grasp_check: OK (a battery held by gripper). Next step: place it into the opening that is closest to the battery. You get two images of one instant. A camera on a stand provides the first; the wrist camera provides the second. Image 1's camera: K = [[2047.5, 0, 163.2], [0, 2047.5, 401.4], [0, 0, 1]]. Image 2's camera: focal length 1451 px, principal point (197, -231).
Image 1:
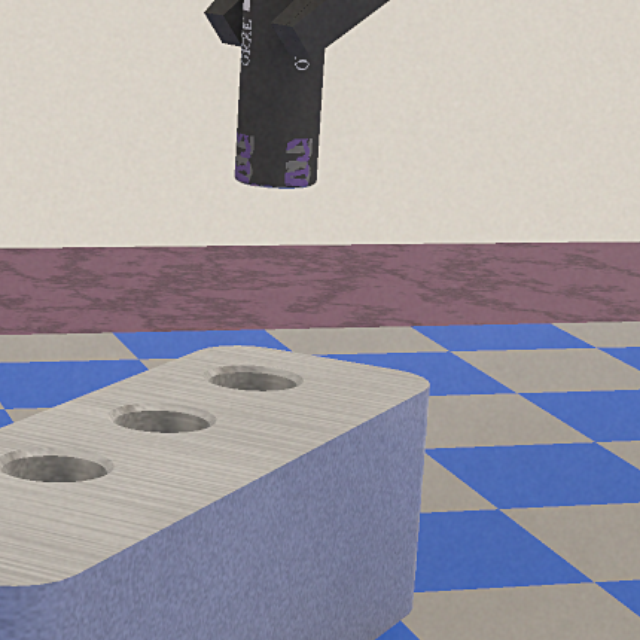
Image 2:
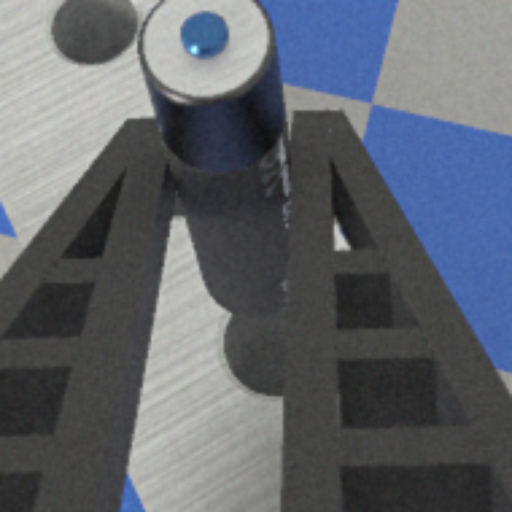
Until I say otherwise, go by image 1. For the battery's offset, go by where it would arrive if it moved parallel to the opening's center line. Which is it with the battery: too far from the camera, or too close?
Too far from the camera, 1 mm.
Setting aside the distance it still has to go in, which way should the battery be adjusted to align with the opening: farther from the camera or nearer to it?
Nearer
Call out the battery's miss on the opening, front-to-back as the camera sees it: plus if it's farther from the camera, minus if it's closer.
+1 mm
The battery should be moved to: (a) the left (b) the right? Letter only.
a
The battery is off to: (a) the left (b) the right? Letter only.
b
